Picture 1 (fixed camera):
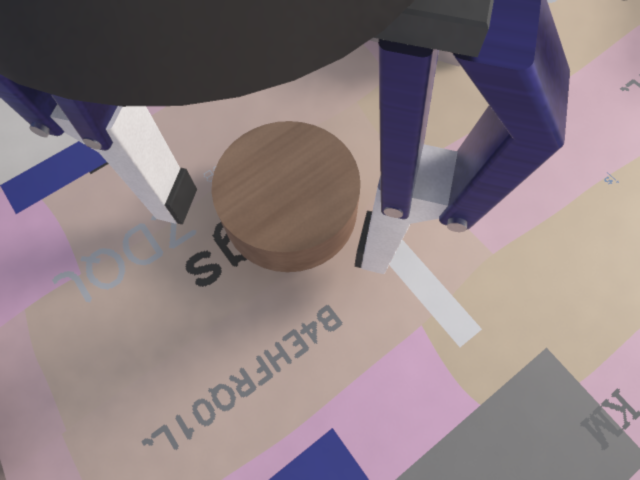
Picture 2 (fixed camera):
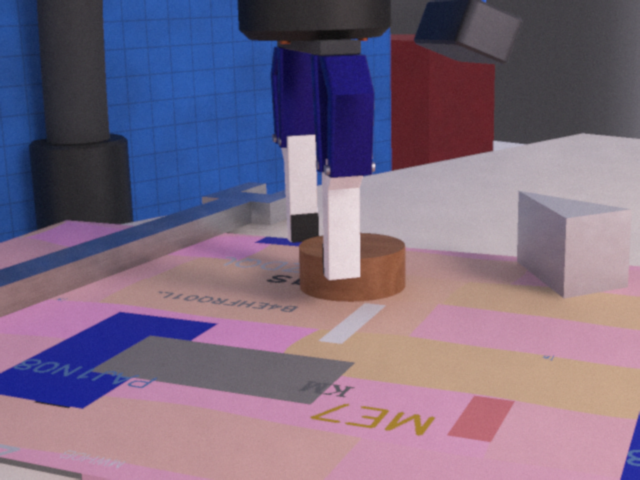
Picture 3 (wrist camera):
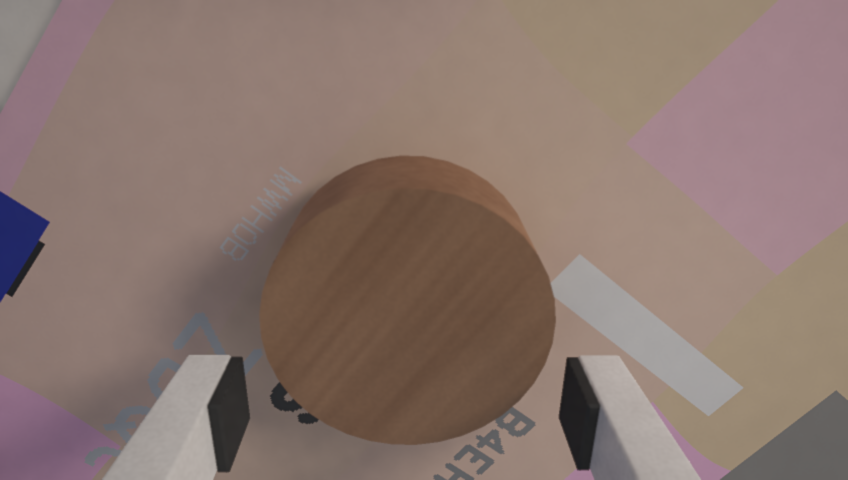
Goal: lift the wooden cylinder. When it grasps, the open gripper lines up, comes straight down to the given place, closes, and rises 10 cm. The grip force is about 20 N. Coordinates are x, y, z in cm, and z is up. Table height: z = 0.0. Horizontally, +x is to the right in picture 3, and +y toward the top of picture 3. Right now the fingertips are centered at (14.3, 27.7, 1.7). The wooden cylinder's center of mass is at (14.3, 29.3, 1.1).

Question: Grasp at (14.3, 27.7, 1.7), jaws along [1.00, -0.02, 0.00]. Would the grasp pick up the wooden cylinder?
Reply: Yes
